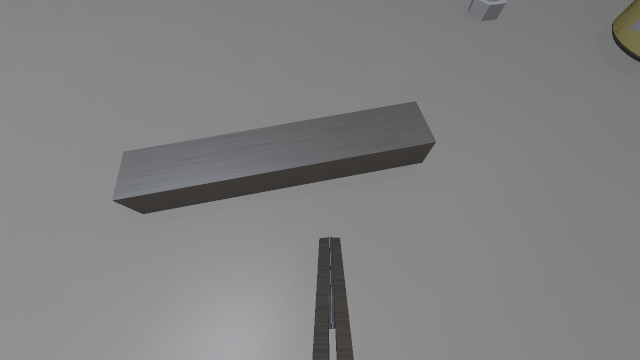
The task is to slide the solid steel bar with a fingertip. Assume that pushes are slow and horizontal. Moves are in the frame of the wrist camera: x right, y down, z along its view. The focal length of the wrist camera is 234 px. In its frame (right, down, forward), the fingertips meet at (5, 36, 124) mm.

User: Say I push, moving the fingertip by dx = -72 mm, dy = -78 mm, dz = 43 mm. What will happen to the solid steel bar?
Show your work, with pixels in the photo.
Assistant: The push goes from (329, 248) to (225, 121).
In the photo, it goes mostly up.
The center of mass is at (280, 157).
The push's line passes left of the center of mass.
Pushing up, left of the center of mass, turns it clockwise.
Answer: It slides, and turns clockwise by about 30° (seen from above).
